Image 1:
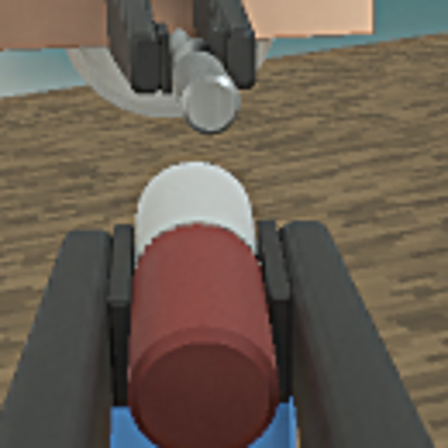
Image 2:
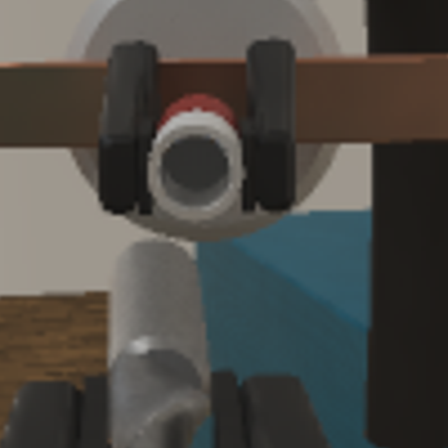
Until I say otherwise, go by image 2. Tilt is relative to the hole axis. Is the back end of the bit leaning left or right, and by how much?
Right, 3°
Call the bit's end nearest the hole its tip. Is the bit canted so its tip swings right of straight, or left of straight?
Left
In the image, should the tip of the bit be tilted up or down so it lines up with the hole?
down
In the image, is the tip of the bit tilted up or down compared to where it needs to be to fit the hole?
up
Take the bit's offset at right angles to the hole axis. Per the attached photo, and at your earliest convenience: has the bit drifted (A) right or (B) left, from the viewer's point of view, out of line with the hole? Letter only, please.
B
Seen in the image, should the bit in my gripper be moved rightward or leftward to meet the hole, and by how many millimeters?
Rightward, 4.1 mm
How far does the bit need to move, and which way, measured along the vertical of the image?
4.1 mm toward the top
